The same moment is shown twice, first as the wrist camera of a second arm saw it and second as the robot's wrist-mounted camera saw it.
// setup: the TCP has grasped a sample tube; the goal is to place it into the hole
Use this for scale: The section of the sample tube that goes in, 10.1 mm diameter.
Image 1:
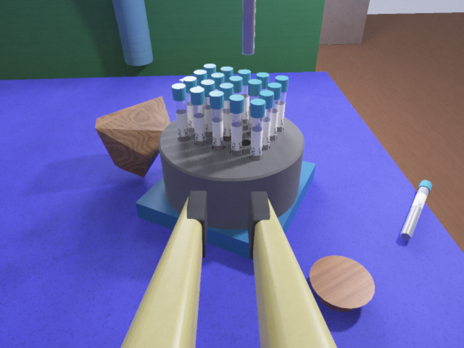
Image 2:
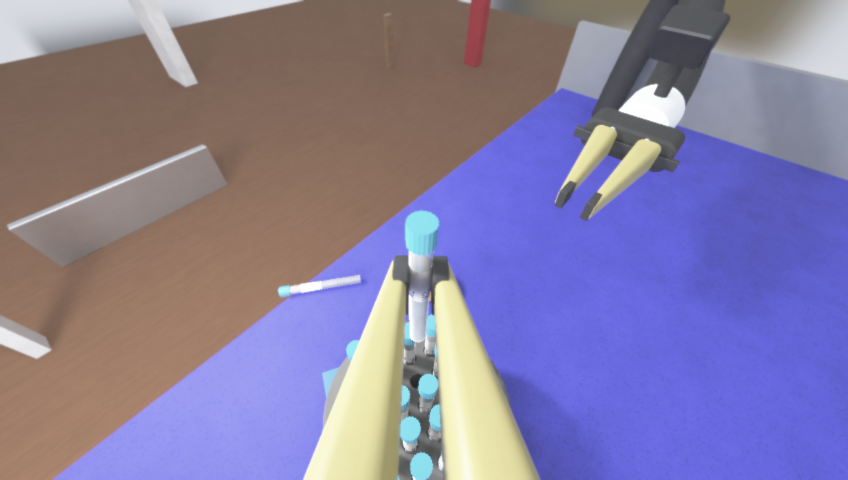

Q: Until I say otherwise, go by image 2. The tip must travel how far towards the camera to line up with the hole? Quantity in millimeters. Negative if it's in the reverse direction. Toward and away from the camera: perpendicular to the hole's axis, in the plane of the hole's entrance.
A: 1

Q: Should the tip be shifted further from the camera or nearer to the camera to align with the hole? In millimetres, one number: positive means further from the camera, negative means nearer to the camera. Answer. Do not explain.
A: -1

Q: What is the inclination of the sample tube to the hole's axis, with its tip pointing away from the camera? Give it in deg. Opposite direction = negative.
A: 0.0
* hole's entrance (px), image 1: (245, 142)
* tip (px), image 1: (248, 53)
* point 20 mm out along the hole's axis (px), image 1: (245, 124)
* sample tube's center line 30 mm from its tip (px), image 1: (248, 14)
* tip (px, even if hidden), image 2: (418, 335)
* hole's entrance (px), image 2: (417, 381)
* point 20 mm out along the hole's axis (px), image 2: (417, 372)
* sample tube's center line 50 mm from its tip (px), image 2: (419, 291)
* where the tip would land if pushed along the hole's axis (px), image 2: (416, 379)
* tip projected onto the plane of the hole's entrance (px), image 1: (246, 142)

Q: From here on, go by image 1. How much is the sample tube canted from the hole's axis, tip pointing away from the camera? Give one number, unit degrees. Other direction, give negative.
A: 0.0
